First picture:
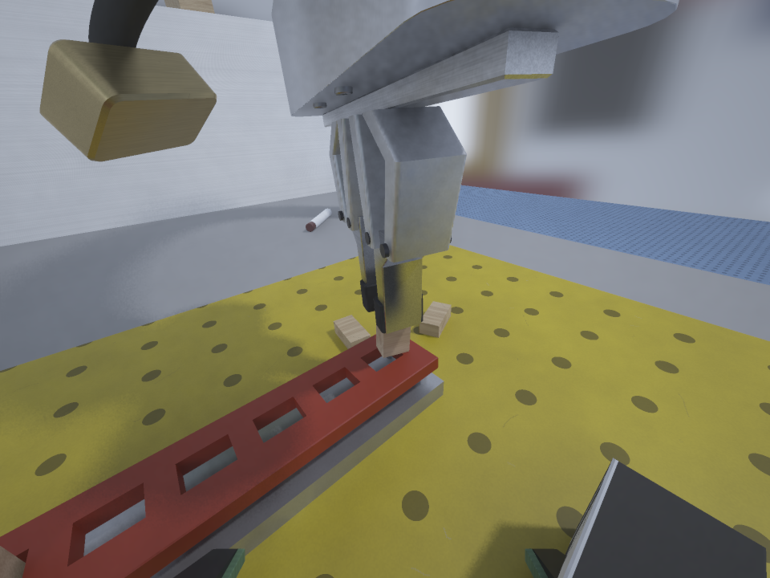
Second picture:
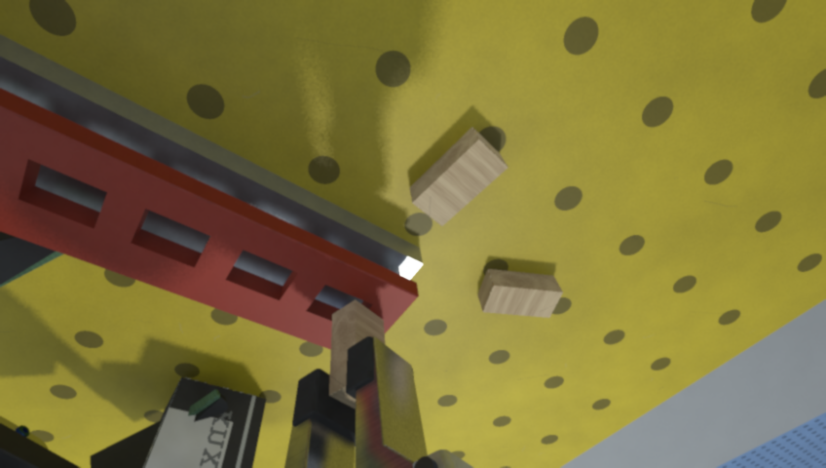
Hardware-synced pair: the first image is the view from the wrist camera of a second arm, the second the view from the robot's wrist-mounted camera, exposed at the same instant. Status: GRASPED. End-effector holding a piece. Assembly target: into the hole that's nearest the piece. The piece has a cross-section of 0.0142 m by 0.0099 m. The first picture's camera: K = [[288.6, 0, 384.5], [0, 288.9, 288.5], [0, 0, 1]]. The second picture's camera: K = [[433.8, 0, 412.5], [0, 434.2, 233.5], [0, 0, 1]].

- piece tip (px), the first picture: [392, 348]
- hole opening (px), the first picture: [381, 356]
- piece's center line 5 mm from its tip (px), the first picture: [392, 341]
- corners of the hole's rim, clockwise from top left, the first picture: [360, 357], [386, 342], [403, 354], [376, 371]
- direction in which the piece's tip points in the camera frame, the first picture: [-0.02, 0.88, 0.48]
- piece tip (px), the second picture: [358, 316]
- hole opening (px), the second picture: [339, 307]
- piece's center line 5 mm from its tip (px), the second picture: [358, 328]
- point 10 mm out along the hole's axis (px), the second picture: [338, 330]
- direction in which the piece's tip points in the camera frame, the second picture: [-0.11, -0.63, 0.77]
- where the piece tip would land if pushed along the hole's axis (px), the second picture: [358, 315]
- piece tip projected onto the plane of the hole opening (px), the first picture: [392, 349]
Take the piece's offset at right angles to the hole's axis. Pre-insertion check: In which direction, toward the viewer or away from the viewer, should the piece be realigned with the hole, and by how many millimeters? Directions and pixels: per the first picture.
Toward the viewer, 4 mm
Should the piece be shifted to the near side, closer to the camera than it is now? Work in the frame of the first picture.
Yes
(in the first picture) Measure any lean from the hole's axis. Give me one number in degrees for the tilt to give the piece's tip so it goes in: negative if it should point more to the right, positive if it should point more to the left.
-4°
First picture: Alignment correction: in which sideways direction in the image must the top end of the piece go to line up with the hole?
Left
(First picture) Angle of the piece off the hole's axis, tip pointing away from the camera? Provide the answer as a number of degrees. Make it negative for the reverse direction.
0
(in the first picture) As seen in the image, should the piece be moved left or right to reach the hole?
Left
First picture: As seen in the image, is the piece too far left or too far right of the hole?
Too far right
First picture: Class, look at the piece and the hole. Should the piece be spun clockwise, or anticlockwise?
anticlockwise
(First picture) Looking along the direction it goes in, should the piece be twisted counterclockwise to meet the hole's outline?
Yes.
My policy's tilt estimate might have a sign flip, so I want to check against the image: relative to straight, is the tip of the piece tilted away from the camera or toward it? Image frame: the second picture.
The tip is tilted toward the camera.
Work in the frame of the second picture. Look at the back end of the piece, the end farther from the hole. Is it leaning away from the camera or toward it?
Away
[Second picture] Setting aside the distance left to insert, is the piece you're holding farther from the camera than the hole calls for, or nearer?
Farther
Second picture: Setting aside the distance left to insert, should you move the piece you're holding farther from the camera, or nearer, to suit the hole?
Nearer
